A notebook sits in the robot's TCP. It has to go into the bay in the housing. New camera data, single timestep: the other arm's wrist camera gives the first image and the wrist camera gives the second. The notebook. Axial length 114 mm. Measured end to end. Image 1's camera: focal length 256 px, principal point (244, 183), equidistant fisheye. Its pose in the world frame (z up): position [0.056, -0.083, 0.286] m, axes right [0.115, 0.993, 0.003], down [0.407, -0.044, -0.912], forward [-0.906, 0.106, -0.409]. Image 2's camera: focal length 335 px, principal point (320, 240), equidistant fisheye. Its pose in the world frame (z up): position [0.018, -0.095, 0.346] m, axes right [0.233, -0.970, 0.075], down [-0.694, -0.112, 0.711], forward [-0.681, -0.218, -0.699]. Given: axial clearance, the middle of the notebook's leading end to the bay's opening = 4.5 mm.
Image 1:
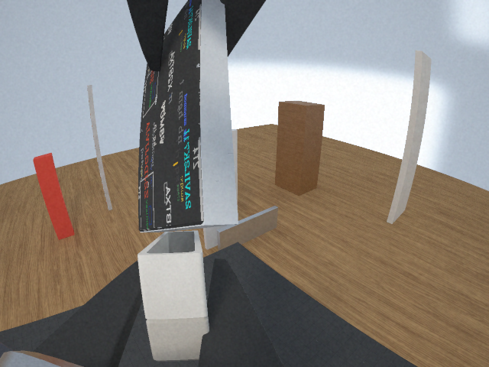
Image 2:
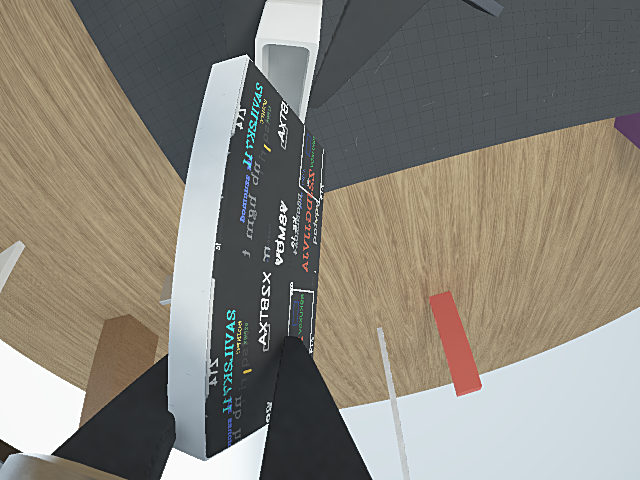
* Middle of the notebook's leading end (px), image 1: (175, 229)
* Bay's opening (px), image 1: (177, 238)
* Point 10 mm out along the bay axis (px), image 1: (175, 216)
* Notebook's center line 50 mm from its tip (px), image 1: (174, 123)
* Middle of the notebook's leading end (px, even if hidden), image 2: (280, 115)
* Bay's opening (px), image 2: (280, 113)
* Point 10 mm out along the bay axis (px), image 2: (278, 132)
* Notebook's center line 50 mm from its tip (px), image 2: (266, 241)
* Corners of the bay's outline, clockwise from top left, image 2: (262, 43), (311, 47), (293, 158), (262, 156)
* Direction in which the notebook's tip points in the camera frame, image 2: [0.06, -0.98, 0.17]
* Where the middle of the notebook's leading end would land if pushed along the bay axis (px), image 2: (281, 107)
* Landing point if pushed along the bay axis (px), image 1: (176, 239)
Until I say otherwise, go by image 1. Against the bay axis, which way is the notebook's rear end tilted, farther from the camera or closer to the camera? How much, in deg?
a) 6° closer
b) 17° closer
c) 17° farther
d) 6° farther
d
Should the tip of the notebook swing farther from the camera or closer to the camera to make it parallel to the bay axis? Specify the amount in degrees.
Farther, 6°
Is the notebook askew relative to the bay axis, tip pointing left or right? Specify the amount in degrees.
0°
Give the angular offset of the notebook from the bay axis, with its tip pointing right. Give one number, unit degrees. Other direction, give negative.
0
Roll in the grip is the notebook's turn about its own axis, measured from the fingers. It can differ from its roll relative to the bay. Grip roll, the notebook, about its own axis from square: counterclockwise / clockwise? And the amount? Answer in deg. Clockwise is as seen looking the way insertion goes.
Counterclockwise, 20°
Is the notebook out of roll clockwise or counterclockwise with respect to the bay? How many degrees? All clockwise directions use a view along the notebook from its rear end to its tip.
Counterclockwise, 27°
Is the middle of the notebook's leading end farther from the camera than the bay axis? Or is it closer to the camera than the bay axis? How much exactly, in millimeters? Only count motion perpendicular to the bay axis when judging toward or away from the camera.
Closer, 4.1 mm
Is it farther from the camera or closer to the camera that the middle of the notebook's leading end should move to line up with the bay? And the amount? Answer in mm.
Farther, 4.1 mm
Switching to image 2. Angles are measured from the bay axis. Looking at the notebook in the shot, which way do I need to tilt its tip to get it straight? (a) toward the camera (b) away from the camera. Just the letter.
b
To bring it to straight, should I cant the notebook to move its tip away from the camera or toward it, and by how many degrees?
Tip away from the camera, 6°
